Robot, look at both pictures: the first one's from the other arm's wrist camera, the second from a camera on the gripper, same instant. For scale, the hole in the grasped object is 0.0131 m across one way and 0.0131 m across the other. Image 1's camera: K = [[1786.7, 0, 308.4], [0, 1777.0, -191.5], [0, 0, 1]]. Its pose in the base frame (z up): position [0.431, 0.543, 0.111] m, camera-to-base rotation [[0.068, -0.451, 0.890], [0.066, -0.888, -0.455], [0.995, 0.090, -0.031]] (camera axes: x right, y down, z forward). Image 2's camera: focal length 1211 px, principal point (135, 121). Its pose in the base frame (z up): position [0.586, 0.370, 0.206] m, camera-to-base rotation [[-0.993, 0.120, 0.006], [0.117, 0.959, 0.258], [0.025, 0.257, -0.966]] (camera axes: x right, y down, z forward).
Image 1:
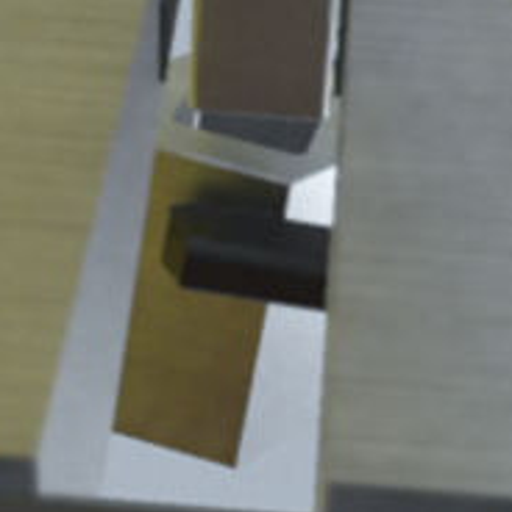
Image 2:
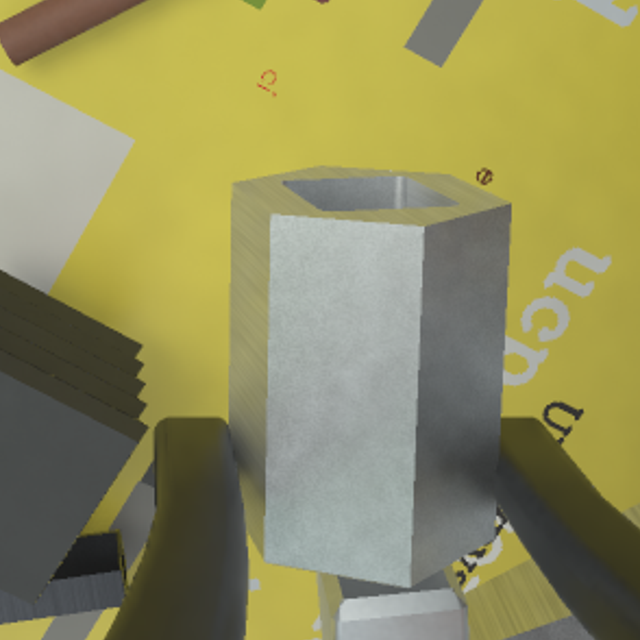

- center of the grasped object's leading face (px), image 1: (253, 106)
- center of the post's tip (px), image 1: (261, 84)
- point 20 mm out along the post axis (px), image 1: (251, 250)
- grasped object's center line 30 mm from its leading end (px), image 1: (206, 361)
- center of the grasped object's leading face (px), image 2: (356, 519)
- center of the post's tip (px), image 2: (386, 560)
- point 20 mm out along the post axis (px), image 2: (372, 375)
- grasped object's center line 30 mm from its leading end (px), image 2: (365, 217)
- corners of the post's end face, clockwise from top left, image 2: (323, 534), (427, 523), (454, 589), (341, 601)
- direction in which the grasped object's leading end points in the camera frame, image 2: [0.00, 0.99, 0.16]
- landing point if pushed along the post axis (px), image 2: (359, 559)
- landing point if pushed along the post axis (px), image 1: (256, 68)

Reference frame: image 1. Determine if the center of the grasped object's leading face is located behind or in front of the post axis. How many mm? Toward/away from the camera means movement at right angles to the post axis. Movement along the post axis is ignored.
behind, 2.5 mm

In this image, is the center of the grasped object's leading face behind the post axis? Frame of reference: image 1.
yes

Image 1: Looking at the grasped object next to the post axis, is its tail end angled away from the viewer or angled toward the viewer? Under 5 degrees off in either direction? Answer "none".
toward

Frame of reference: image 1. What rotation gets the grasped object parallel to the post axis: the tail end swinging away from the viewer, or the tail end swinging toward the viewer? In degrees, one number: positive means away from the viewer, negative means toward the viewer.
7

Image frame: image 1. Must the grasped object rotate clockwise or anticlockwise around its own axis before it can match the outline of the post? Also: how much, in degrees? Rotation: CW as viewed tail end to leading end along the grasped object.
clockwise, 11 degrees

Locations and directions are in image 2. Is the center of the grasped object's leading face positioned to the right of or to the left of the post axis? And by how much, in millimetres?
left, 2.6 mm

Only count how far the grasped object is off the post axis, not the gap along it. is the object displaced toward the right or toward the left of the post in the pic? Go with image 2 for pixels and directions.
toward the left
